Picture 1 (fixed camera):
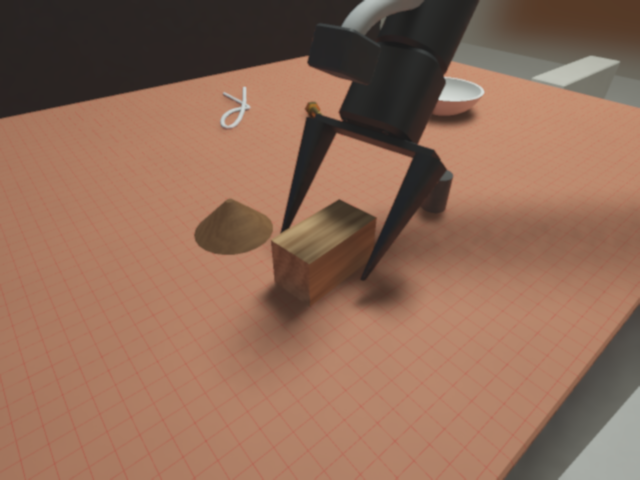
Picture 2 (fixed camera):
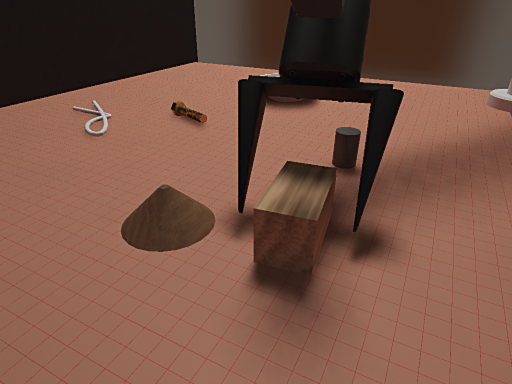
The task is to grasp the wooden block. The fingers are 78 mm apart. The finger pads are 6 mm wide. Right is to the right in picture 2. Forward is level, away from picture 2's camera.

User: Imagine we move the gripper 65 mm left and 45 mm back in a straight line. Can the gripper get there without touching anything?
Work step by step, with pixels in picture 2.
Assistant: Path of the gripper's tip: (295, 221) to (190, 265)
Height above the table: 17 mm to 17 mm
After 31 mm, a finger hits the wooden block at (327, 193).
Answer: No
